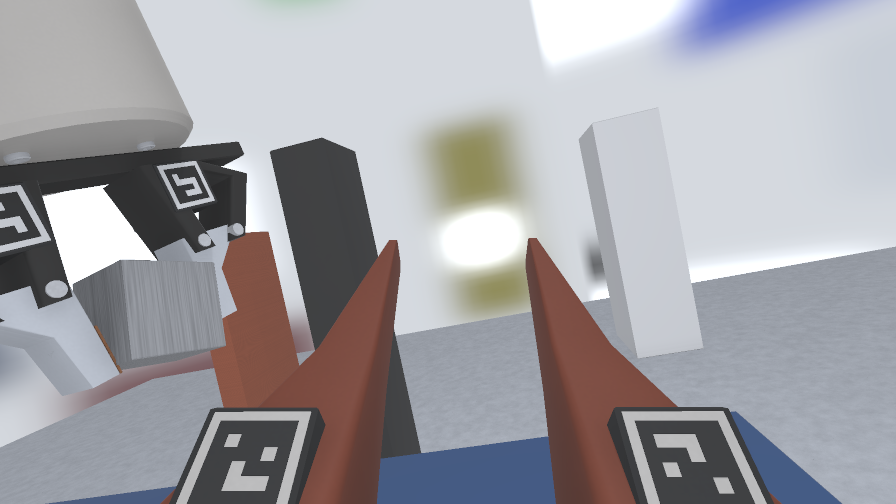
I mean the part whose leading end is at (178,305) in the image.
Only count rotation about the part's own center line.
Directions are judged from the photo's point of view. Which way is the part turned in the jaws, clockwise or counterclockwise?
Clockwise
